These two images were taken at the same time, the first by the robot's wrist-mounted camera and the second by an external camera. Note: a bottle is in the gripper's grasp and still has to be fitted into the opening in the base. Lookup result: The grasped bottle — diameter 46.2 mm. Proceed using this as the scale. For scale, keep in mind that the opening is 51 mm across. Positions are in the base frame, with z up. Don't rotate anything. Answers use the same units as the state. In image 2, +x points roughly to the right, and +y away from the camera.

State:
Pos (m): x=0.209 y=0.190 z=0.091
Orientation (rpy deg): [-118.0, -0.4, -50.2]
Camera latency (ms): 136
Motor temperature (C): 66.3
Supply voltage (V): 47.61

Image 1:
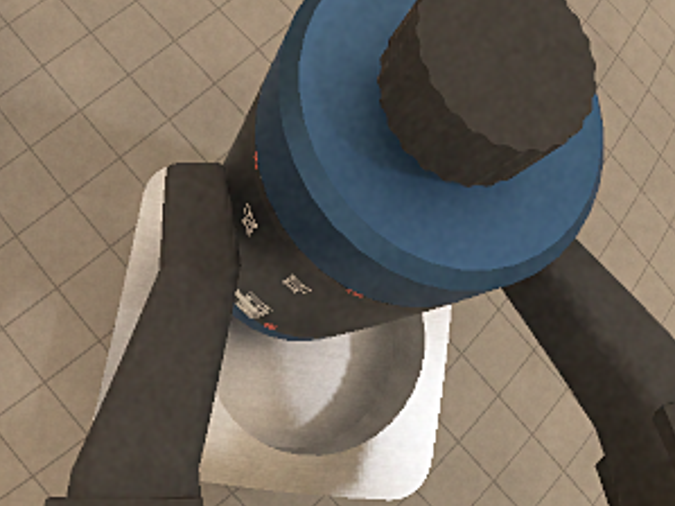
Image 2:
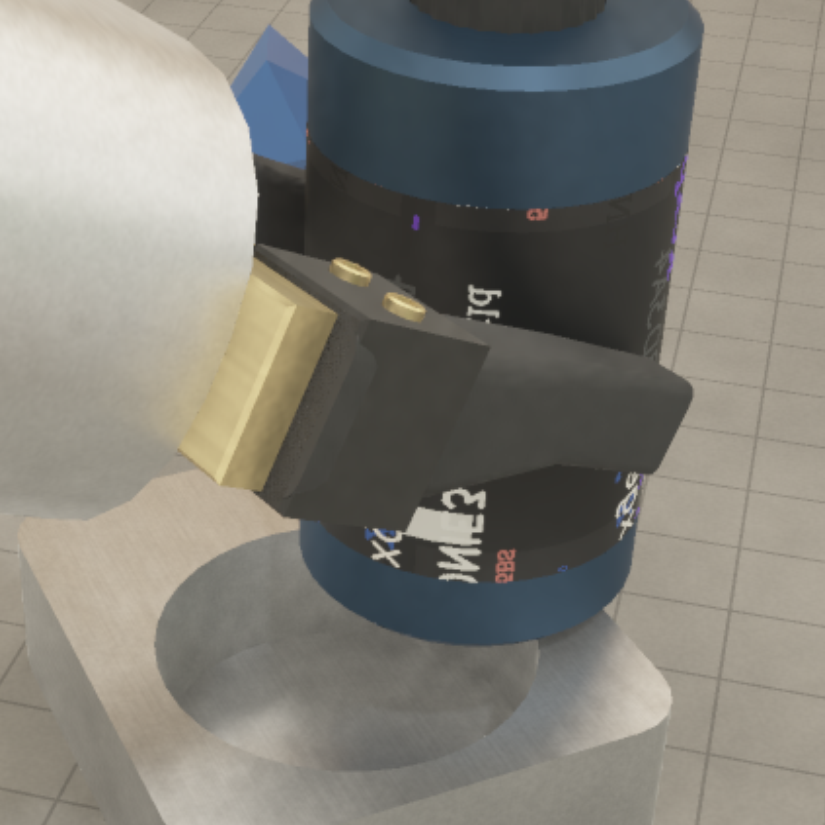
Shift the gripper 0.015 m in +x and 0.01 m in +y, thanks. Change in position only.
x=0.015 y=0.010 z=0.000
